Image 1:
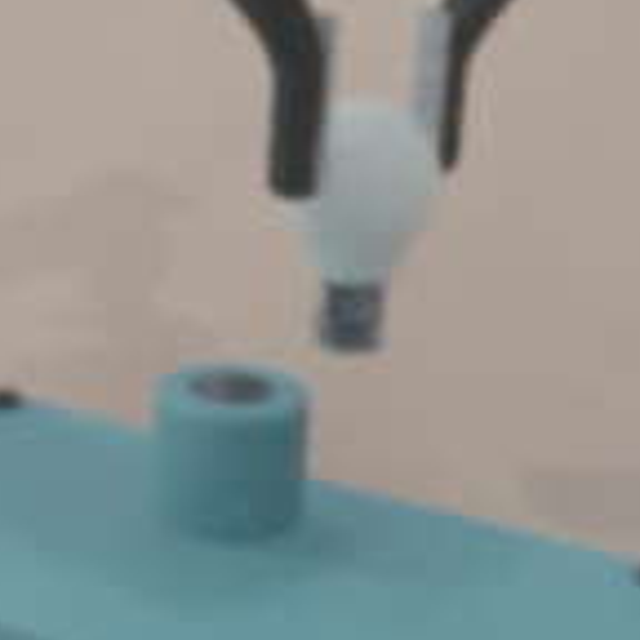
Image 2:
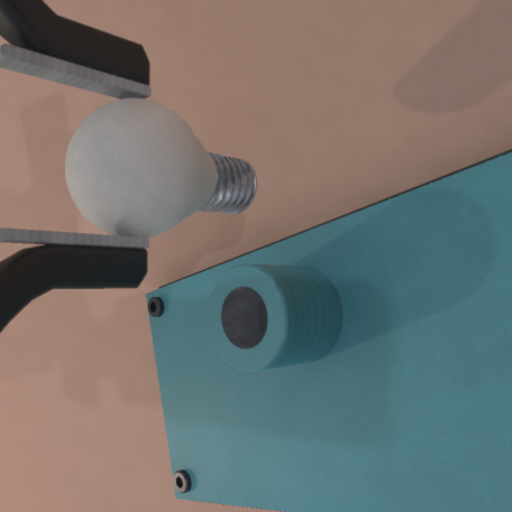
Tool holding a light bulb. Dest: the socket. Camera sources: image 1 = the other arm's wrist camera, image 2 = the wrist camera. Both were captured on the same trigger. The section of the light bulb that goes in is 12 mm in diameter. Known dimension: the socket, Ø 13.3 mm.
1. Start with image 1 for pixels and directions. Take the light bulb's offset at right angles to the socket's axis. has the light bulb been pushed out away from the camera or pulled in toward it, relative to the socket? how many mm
pushed out away from the camera, 22.2 mm

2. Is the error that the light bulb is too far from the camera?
Yes

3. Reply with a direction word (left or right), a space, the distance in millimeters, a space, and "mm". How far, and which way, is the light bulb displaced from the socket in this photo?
right 16.7 mm

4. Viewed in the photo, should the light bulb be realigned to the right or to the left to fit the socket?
Left
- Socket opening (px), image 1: (233, 387)
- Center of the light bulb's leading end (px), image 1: (346, 344)
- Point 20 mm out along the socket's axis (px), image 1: (240, 253)
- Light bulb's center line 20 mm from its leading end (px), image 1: (356, 222)
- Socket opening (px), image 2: (243, 317)
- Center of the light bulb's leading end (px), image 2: (237, 187)
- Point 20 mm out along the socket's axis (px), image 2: (170, 322)
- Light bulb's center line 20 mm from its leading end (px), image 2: (164, 175)
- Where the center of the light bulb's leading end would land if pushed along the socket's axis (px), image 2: (237, 187)
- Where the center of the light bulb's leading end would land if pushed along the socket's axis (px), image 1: (346, 345)

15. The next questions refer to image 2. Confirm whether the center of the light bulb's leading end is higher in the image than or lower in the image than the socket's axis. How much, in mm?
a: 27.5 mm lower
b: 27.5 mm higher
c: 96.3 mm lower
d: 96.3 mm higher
b
